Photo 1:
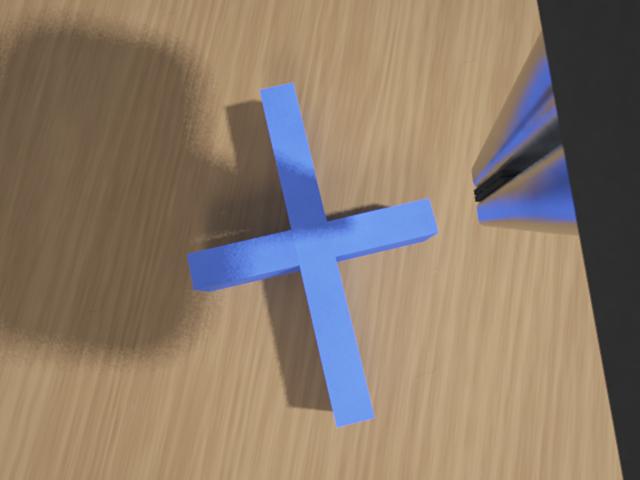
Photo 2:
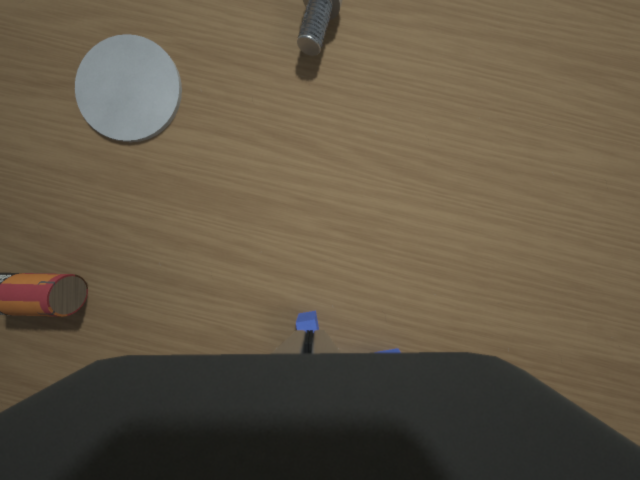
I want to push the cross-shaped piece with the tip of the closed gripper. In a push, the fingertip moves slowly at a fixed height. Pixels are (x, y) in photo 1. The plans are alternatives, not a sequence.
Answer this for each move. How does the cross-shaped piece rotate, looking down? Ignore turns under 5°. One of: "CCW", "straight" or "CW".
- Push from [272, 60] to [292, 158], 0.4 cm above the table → straight
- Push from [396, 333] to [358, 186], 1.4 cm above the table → CCW
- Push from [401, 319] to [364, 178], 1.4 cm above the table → CCW
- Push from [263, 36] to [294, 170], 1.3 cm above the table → straight
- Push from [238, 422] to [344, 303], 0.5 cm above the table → CCW
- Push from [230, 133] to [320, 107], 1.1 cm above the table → CW
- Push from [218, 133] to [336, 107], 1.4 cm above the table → CW
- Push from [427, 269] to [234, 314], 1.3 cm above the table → CW
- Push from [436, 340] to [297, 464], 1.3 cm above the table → CW
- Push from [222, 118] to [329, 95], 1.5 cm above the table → CW
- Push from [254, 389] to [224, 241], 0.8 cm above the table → CW
